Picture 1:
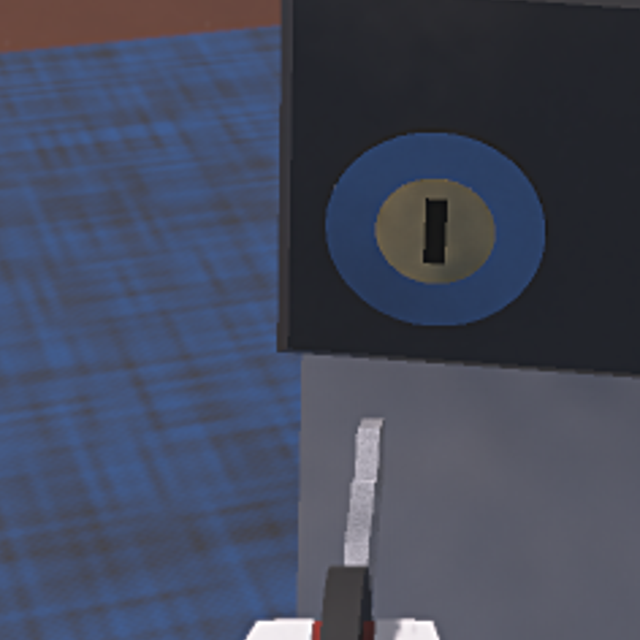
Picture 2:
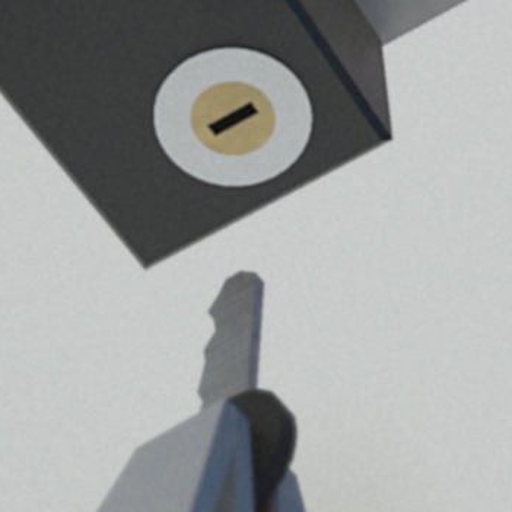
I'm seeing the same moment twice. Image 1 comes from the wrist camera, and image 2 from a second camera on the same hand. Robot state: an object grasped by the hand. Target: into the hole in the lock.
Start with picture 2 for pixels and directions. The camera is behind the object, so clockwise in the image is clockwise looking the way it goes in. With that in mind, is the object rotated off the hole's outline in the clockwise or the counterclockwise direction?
It's rotated off in the counterclockwise direction.

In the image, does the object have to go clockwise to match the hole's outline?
Yes.

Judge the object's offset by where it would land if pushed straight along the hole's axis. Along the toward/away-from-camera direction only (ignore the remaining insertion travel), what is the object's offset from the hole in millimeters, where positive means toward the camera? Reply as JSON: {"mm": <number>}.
{"mm": -2.9}

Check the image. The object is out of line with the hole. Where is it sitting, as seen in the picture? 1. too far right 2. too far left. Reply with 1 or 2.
1

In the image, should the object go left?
Yes
